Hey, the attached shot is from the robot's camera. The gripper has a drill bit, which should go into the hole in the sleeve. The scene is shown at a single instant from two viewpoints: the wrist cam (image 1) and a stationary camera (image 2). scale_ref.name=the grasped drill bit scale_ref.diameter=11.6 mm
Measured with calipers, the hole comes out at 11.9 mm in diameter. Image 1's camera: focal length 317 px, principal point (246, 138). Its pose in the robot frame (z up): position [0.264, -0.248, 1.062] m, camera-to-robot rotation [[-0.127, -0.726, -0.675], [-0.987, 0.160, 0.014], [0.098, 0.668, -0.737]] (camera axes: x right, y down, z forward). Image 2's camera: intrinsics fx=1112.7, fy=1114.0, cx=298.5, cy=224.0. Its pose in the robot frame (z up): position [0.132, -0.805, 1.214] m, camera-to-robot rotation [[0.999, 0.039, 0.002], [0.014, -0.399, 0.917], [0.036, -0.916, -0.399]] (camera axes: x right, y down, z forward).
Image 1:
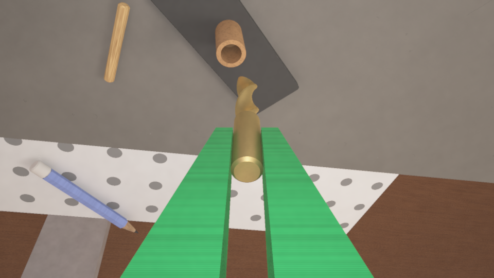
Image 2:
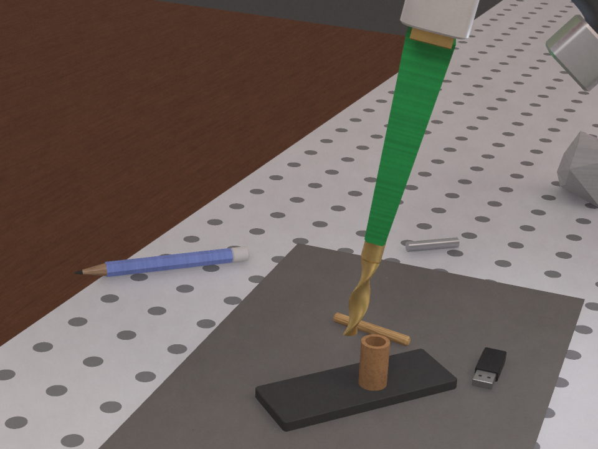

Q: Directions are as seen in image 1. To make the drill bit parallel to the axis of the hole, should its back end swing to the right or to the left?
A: Right
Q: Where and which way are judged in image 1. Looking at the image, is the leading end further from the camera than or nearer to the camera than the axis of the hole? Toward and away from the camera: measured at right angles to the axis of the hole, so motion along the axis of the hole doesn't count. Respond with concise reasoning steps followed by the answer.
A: Image 1: leading end at (246, 82), hole at (231, 54)
Image 2: leading end at (350, 333), hole at (375, 341)
Let g be the gap along the axis, d the offset away from image 1's camera, and s the offset to the right in image 1
s ≈ 6.3 mm
In image 1 it looks 16.9 mm out along the axis: 0.46 g + 0.89 d - 0.03 s = 16.9
In image 2 it looks 3.3 mm out along the axis: 0.87 g - 0.04 d - 0.49 s = 3.3
Solving: g = 8.0 mm, d = 15.0 mm
Answer: Further
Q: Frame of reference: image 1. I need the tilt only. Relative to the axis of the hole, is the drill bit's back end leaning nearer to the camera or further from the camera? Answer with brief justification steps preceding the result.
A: If it were straight, the drill bit would be seen about 33° from end-on
It's seen about 22° from end-on
Its back end leans 33 - 22 = 11° nearer to the camera, so its leading end points further from the camera
Answer: Nearer
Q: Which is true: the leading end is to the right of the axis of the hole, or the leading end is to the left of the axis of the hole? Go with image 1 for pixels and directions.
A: Right
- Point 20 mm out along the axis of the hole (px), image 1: (233, 72)
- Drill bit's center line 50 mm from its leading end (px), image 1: (246, 125)
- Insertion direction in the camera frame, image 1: [-0.10, -0.67, 0.74]
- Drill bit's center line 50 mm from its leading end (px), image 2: (372, 253)
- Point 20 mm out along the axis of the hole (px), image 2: (377, 310)
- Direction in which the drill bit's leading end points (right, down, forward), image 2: [-0.23, 0.92, 0.32]
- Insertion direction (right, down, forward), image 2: [-0.04, 0.92, 0.40]
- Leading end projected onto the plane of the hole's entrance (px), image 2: (349, 345)
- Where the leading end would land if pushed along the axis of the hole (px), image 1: (245, 75)
